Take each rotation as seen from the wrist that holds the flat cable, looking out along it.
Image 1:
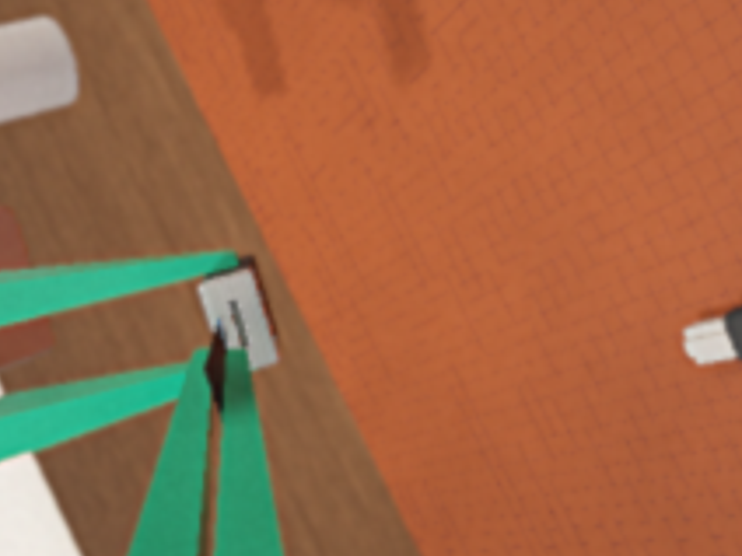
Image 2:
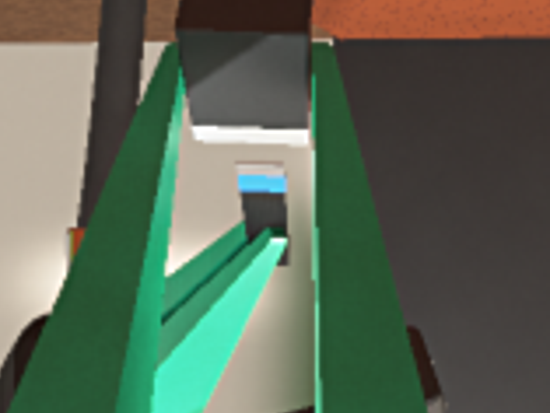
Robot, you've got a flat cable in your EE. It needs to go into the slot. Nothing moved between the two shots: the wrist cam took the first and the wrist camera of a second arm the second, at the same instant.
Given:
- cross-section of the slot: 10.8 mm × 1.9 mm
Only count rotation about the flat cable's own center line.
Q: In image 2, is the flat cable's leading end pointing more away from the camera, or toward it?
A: Toward

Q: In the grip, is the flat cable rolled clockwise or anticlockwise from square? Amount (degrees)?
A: Anticlockwise, 16.5°
